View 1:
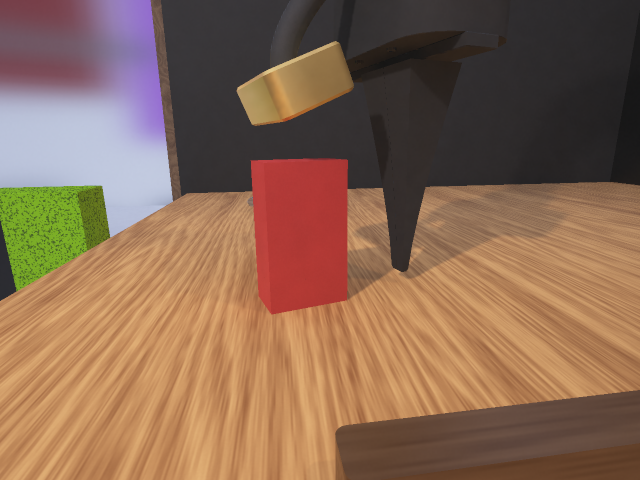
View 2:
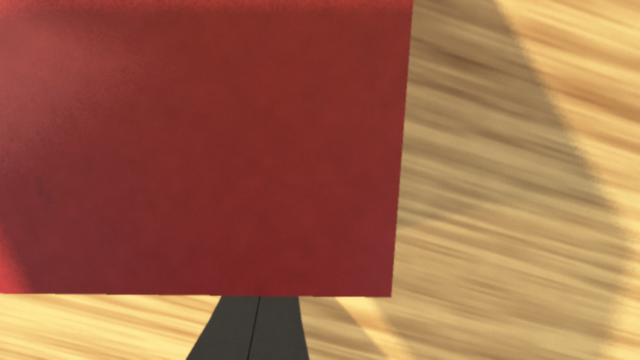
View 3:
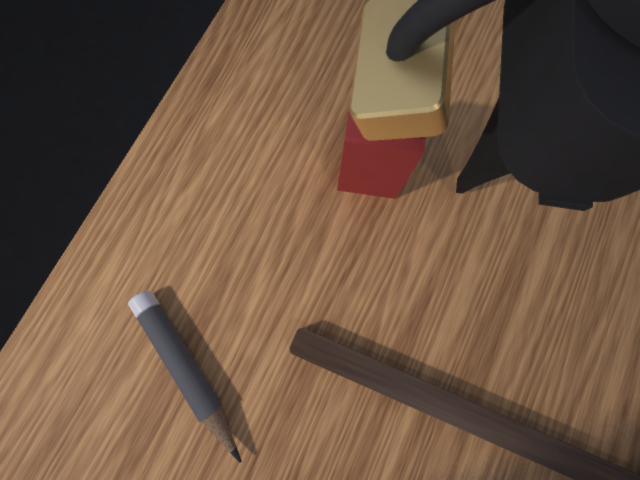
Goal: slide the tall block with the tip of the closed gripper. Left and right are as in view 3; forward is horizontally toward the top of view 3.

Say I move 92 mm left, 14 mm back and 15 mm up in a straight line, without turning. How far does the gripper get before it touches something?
About 39 mm
